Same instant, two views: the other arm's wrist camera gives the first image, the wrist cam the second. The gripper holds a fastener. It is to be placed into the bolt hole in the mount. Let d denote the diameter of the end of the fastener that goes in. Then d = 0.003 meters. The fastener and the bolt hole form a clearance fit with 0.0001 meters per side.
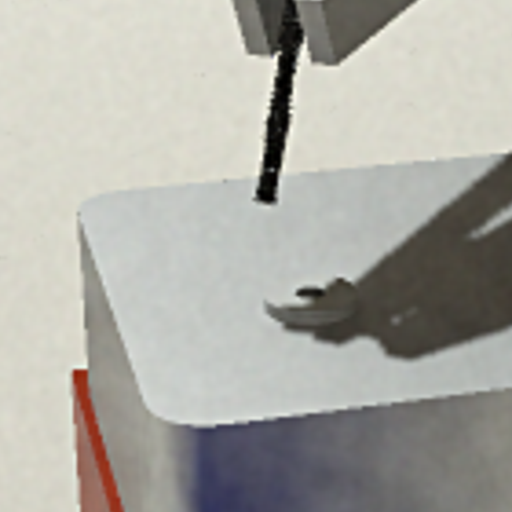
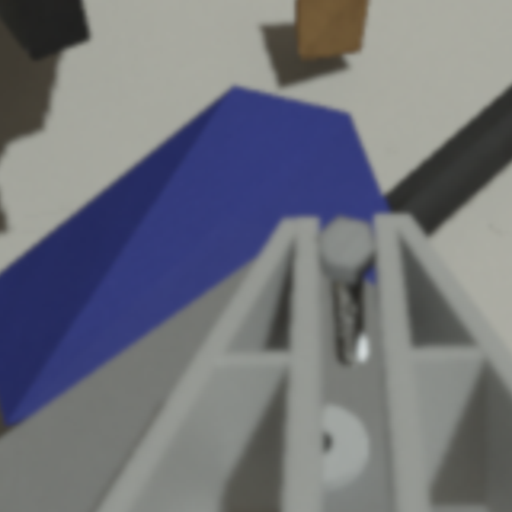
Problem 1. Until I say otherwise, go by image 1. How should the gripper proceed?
Swing the fastener's back end 10 degrees left and 19 degrees closer to the camera, pivoting on its tip. Move the fastener 4.5 mm right. Then slide it straight in.
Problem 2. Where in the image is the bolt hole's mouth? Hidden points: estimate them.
(310, 292)
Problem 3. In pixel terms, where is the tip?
(265, 204)
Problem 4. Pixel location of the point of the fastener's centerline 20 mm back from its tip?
(294, 14)
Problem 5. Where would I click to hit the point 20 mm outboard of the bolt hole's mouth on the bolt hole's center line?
(306, 113)
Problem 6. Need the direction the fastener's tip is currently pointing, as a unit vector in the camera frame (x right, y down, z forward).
[-0.16, 0.99, 0.01]
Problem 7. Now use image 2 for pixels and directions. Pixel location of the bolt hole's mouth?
(316, 442)
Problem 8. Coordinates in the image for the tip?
(350, 354)
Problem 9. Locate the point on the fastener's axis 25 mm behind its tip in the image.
(346, 249)
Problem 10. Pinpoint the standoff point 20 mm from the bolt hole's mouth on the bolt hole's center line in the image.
(306, 305)
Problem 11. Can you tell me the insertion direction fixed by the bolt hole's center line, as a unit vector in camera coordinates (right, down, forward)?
[0.09, 0.70, 0.71]
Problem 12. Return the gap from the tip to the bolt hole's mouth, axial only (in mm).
10.2 mm
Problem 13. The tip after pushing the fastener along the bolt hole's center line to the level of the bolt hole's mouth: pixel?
(353, 421)
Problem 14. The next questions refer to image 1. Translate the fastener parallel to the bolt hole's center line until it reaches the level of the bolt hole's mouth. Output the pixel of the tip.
(267, 294)
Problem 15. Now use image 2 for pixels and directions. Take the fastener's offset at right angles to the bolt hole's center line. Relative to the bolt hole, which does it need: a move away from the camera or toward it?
toward
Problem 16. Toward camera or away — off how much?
2.4 mm away from the camera.
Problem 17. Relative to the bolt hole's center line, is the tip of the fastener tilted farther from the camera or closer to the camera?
farther
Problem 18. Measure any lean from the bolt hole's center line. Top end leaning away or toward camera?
toward
